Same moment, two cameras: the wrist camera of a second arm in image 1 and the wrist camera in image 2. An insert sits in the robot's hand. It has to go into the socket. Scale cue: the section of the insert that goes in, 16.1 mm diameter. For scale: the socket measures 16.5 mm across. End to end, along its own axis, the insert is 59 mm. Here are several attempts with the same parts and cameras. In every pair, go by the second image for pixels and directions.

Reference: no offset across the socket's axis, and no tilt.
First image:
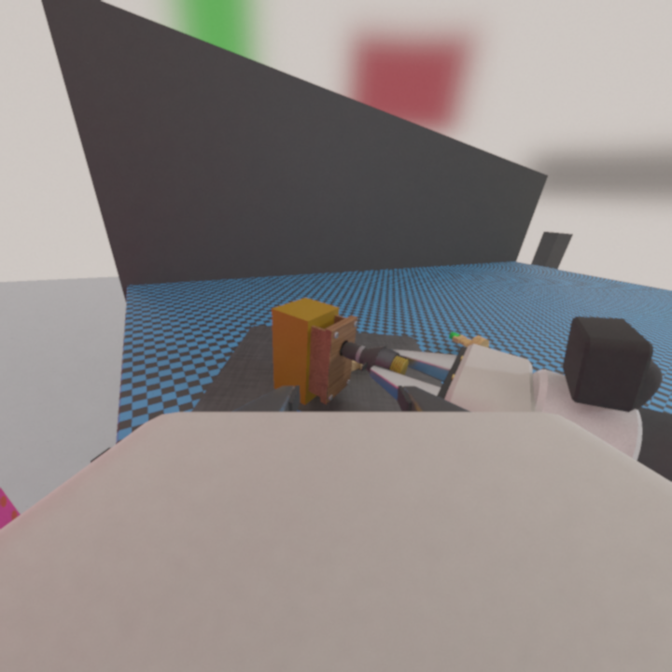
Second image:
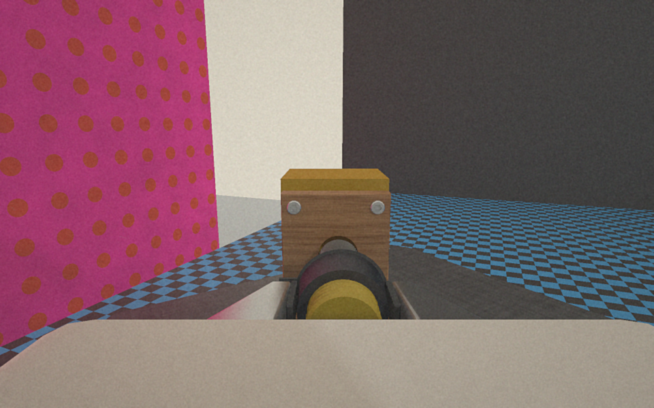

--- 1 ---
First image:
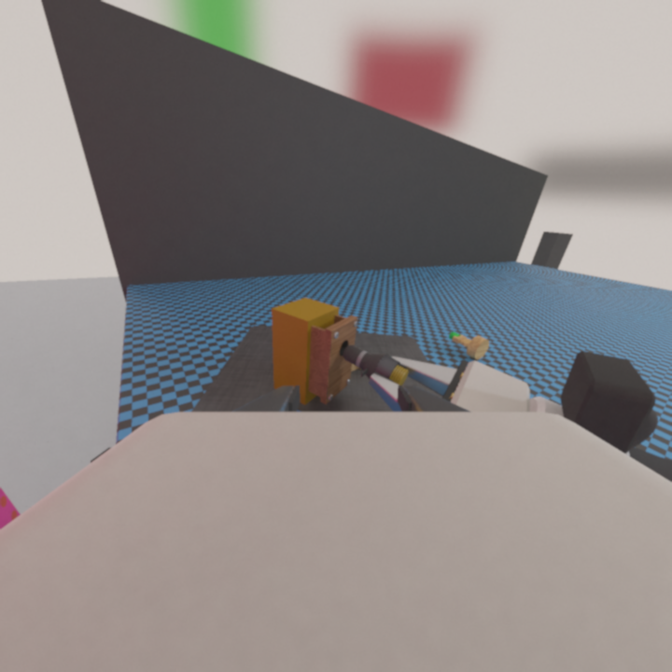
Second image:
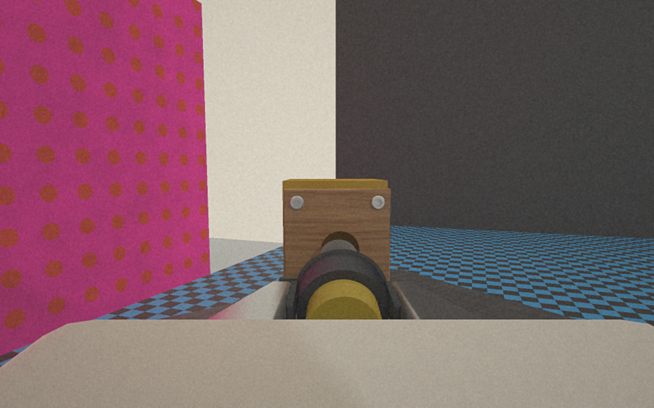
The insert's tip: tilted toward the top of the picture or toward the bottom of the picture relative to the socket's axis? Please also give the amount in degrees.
Up, 6°

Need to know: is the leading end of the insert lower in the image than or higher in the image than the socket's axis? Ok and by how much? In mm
Lower, 2 mm

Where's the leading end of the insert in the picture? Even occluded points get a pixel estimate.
[338, 256]

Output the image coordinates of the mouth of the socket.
[340, 250]

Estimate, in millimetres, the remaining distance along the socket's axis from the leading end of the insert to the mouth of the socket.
4 mm

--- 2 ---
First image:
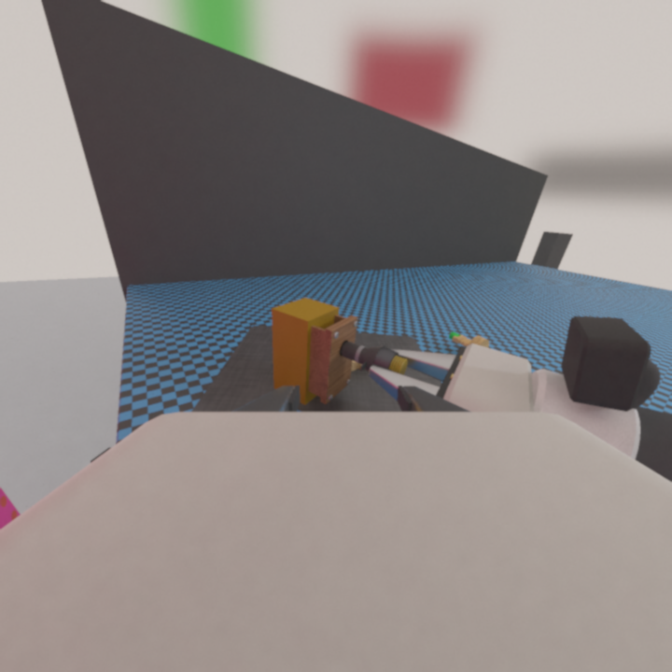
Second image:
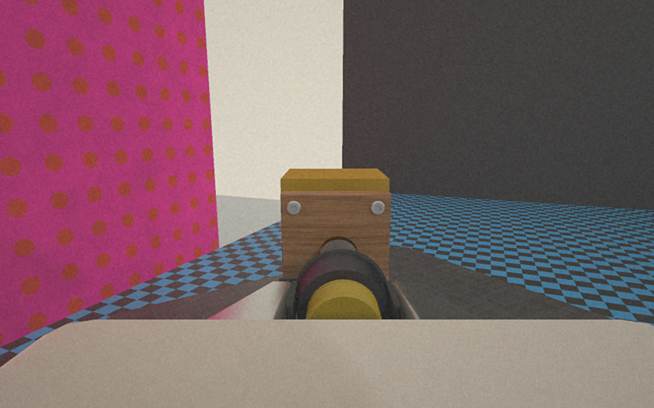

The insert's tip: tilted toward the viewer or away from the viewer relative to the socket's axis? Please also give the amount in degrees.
0°

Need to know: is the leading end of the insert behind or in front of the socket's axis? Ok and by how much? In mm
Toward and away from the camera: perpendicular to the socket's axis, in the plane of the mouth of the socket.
0 mm

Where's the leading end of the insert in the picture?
[338, 256]

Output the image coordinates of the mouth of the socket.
[338, 255]

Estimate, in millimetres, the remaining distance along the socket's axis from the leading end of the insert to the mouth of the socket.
1 mm

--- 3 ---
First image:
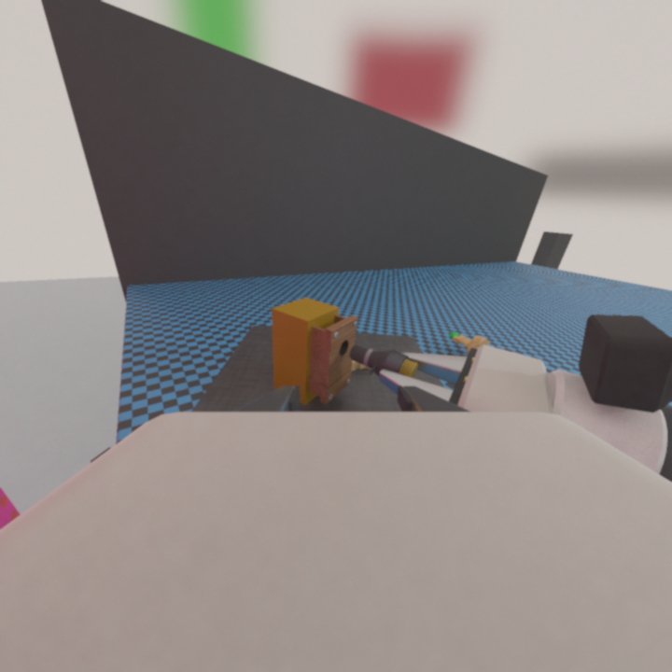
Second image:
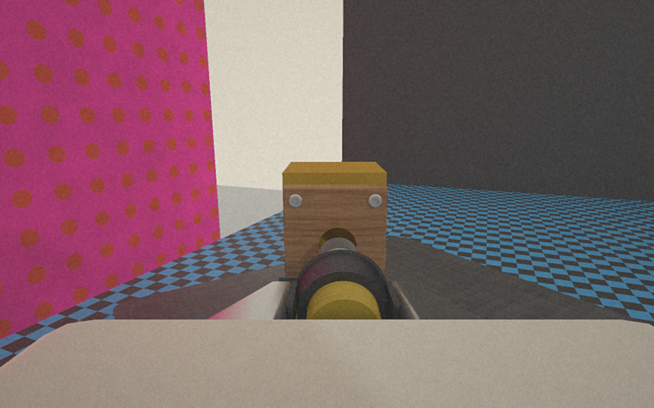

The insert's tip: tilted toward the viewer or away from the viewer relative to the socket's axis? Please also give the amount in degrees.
0°

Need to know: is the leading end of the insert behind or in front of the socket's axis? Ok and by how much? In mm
0 mm

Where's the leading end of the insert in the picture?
[338, 253]

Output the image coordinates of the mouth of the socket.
[337, 245]

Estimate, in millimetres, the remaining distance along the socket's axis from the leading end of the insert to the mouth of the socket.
10 mm
